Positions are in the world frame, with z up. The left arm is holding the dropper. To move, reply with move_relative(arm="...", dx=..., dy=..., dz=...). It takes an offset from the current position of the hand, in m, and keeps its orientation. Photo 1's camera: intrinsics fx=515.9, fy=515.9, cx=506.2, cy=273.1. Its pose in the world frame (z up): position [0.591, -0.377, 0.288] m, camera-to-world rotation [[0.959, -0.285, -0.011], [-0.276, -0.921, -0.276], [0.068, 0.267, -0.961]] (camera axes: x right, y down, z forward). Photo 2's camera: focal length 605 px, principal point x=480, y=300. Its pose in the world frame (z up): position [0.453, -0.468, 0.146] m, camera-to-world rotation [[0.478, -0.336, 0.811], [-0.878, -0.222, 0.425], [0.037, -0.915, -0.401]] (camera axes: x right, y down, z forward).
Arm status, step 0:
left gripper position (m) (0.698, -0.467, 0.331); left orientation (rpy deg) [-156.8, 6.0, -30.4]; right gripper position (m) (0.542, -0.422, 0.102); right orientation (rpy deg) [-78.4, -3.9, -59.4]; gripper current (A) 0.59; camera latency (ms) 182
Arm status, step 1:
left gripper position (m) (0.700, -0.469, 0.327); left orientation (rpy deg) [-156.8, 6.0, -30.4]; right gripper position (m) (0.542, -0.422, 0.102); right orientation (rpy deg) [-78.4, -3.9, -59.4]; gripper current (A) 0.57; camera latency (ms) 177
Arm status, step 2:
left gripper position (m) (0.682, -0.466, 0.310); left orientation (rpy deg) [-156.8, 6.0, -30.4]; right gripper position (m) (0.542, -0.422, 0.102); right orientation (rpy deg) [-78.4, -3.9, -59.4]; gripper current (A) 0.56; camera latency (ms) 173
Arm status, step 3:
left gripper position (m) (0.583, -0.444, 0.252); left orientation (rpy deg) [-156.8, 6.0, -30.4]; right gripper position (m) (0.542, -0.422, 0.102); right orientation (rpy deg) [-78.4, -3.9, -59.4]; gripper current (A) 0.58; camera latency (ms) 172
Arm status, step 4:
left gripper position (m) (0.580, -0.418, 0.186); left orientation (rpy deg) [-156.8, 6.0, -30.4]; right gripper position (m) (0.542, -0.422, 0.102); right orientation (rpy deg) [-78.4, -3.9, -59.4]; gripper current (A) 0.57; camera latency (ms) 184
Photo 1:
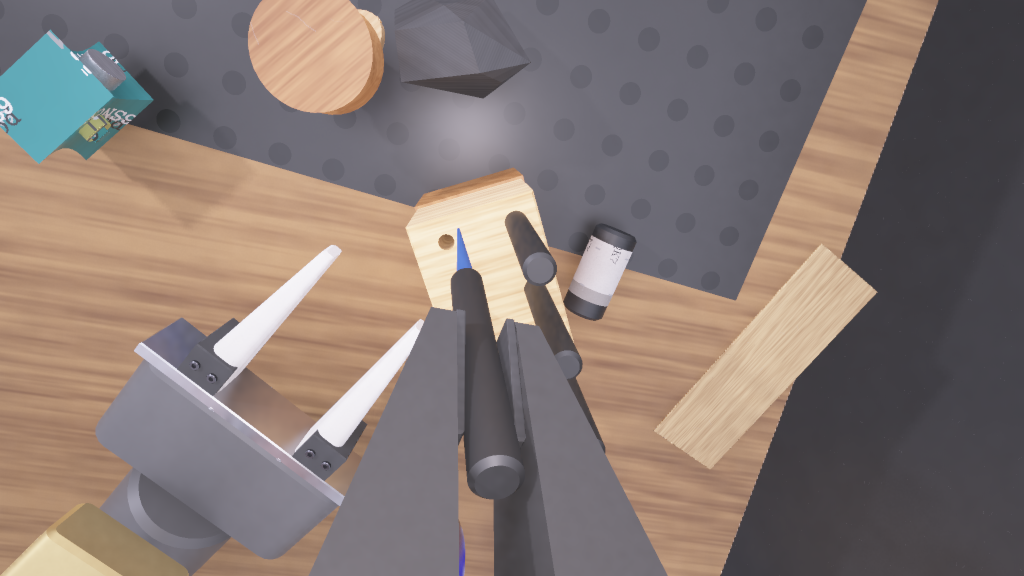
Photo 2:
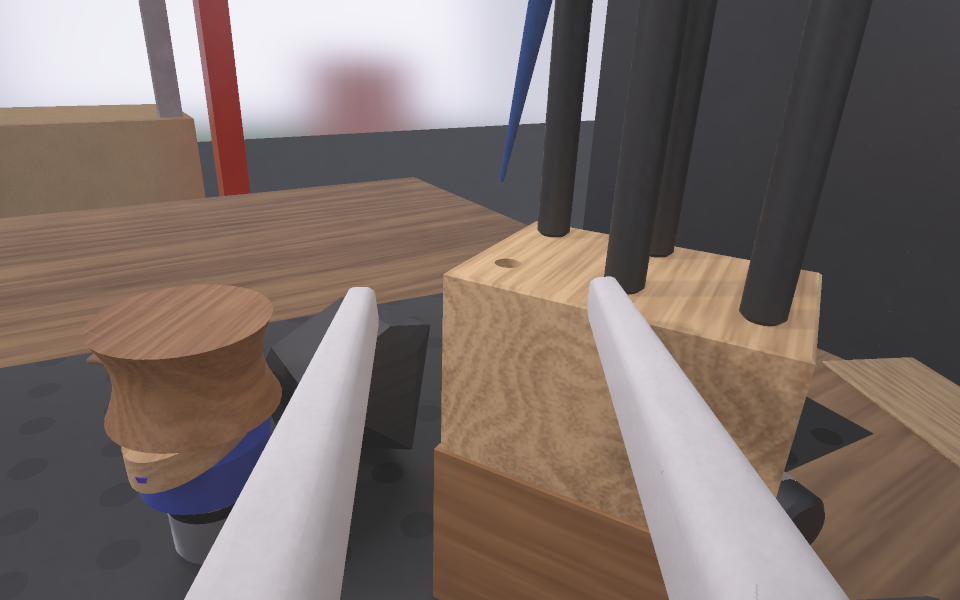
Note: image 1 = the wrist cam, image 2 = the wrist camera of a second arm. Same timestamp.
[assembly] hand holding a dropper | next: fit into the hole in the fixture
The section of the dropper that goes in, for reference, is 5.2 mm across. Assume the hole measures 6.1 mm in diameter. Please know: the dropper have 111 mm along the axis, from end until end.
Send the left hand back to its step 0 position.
move_relative(arm="left", dx=0.118, dy=-0.049, dz=0.145)

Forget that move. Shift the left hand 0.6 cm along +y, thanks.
move_relative(arm="left", dx=0.000, dy=0.006, dz=0.000)

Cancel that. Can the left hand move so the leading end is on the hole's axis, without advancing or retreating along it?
move_relative(arm="left", dx=-0.007, dy=-0.006, dz=0.000)
